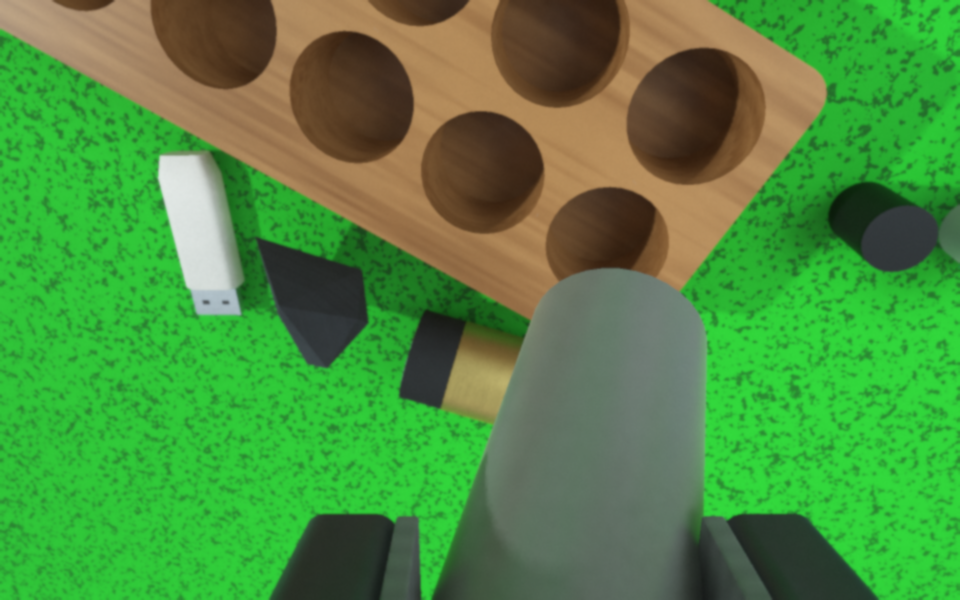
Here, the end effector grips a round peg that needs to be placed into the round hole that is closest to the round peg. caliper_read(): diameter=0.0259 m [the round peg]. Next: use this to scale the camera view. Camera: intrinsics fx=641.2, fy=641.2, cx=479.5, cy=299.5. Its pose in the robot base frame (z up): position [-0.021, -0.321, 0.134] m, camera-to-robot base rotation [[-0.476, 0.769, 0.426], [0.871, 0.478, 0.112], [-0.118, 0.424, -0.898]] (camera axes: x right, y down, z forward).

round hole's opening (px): [606, 246]
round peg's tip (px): [615, 340]
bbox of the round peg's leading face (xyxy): [532, 268, 706, 402]
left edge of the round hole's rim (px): [546, 256]
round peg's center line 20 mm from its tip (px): [596, 440]
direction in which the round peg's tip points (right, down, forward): [0.28, -0.59, 0.76]
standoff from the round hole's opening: 47.6 mm
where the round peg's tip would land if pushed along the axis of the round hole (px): [599, 235]
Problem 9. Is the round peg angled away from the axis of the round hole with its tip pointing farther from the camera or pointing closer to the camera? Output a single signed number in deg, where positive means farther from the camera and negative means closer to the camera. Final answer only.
-10
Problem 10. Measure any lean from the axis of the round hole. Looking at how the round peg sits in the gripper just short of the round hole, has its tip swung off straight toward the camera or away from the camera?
Its tip has swung 10° toward the camera.
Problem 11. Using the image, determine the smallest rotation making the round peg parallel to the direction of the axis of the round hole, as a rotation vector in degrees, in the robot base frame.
[-3, -15, 0]
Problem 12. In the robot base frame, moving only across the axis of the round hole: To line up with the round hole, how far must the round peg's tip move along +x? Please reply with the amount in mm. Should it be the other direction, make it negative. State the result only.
+1.4
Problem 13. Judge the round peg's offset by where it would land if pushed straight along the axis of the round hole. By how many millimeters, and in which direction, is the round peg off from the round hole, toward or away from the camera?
2.8 mm toward the camera
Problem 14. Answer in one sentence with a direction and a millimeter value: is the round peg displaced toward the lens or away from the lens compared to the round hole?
It is displaced 2.8 mm toward the lens.
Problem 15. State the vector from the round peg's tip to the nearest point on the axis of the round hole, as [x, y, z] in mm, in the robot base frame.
[1.4, 2.6, 0.0]
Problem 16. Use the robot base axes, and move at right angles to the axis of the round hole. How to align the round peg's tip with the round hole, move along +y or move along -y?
+y
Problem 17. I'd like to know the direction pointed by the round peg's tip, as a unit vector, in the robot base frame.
[-0.26, 0.05, -0.96]
